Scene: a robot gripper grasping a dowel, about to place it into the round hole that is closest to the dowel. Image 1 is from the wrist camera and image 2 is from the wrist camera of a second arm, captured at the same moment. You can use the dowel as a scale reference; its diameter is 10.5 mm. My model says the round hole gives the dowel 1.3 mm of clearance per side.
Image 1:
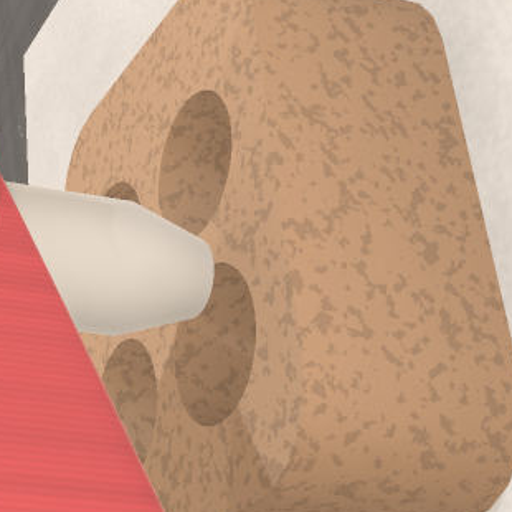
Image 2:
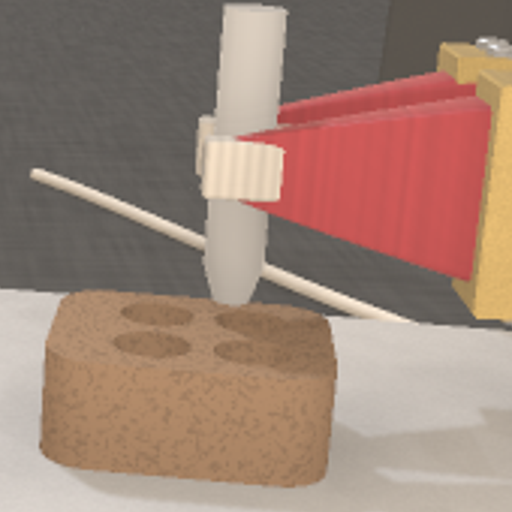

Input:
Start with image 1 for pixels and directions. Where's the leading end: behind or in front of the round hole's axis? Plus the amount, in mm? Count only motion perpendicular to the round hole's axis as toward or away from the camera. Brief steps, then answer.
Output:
Image 1: leading end at (194, 278), round hole at (212, 344)
Image 2: leading end at (230, 299), round hole at (252, 322)
Let g be the gap along the axis, d the offset away from image 1's camera, and s the offset downward in image 1
s ≈ -4.9 mm
In image 1 it looks 2.0 mm out along the axis: 0.88 g + 0.47 d + 0.01 s = 2.0
In image 2 it looks 3.6 mm out along the axis: 0.95 g - 0.27 d - 0.12 s = 3.6
Solving: g = 2.9 mm, d = -1.0 mm
So: in front, 1.0 mm

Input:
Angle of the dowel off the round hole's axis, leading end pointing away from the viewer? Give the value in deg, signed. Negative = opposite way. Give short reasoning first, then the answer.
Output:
If it were straight, the dowel would be seen about 63° from end-on
It's seen about 63° from end-on
Its rear end leans 63 - 63 = 0°
So: 0

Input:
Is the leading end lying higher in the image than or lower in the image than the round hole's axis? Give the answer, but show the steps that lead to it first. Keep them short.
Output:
Leading end at (194, 278), round hole at (212, 344)
Gap along the axis ≈ 2.8 mm
Pushed straight in, it lands at (226, 283)
Its miss has a component of 61.9 px toward the top of the picture
Scale that way ≈ 12.61 px/mm
Offset = 61.9 / 12.61 = 4.9 mm
So: higher
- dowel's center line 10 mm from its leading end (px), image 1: (75, 262)
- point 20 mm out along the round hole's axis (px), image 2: (262, 210)
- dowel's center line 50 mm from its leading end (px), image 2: (255, 14)
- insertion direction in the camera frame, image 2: [-0.06, 0.96, 0.26]
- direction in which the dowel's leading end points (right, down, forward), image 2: [-0.06, 0.96, 0.26]
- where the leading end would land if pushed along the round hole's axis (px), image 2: (229, 315)
